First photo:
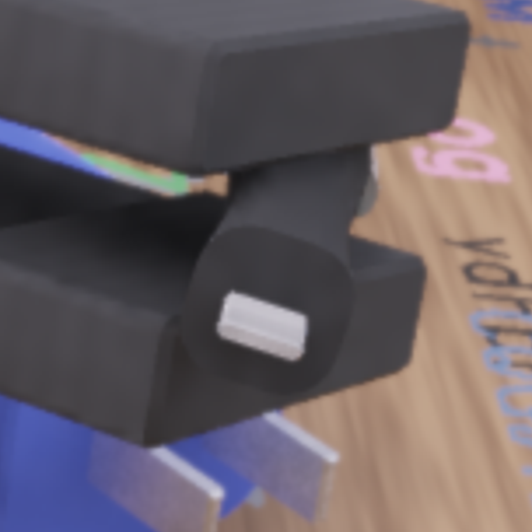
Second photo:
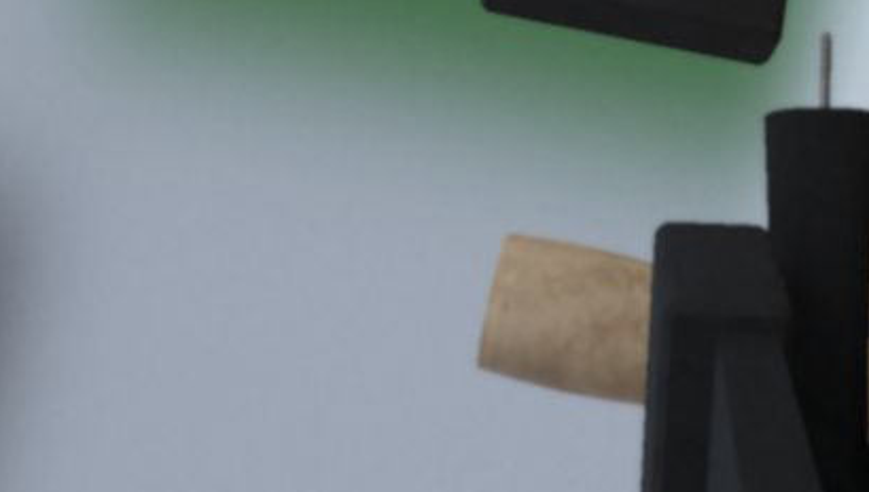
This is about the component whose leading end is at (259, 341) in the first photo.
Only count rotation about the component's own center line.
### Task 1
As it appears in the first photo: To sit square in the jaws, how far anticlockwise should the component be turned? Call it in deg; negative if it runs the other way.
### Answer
8.6
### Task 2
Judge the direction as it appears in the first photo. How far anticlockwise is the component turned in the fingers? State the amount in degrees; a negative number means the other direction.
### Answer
-8.6
